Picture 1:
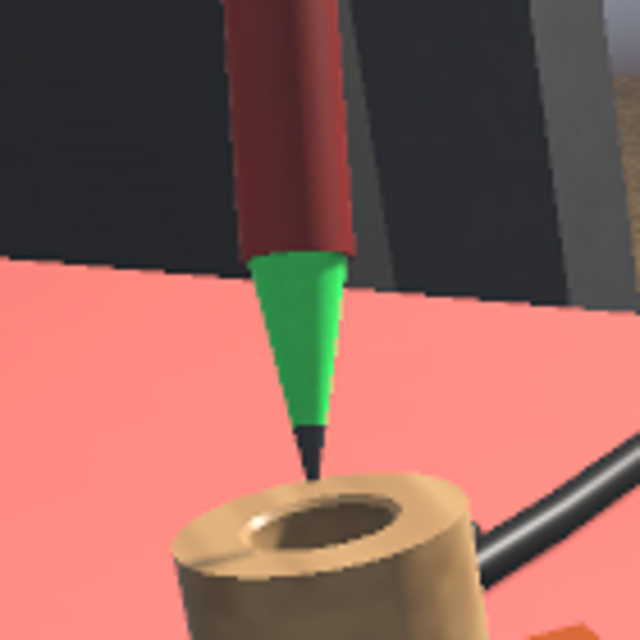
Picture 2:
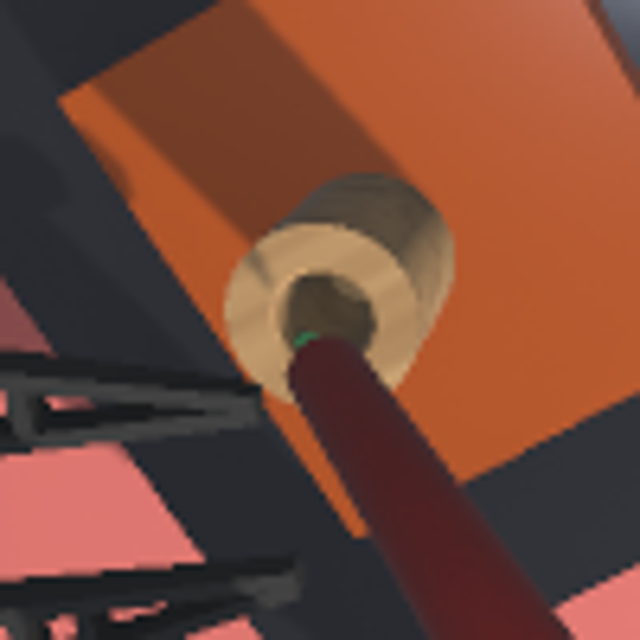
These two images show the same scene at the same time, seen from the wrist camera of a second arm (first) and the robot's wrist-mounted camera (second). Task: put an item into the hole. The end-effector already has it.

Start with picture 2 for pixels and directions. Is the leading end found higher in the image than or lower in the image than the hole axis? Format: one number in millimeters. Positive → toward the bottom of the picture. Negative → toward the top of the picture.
0.4
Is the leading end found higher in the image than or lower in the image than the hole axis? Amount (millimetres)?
lower, 0.4 mm
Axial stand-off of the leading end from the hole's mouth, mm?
3.5 mm
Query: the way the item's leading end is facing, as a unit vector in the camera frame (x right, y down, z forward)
[-0.38, -0.32, 0.87]
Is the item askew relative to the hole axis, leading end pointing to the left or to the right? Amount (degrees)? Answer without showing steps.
left, 22°
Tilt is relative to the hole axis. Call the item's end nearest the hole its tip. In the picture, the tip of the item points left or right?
left
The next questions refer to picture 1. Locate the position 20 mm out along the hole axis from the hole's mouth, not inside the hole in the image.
[270, 242]
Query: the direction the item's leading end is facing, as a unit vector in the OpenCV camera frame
[0.07, 1.00, -0.05]
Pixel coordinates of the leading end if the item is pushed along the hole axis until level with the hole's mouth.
[321, 529]
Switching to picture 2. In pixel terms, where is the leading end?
[300, 333]
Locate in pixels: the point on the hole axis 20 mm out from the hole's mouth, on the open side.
[279, 377]
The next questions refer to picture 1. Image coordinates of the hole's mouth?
[320, 521]
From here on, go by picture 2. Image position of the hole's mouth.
[323, 319]
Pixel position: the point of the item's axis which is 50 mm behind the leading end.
[408, 499]
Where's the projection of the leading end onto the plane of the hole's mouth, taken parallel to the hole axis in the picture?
[307, 323]
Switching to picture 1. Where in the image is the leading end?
[312, 482]
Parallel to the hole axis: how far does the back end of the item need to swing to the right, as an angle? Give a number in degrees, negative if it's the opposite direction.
-6
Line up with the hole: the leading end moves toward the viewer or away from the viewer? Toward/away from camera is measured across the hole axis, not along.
away
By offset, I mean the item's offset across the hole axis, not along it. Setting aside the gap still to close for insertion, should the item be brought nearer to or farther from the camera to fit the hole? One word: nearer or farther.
farther
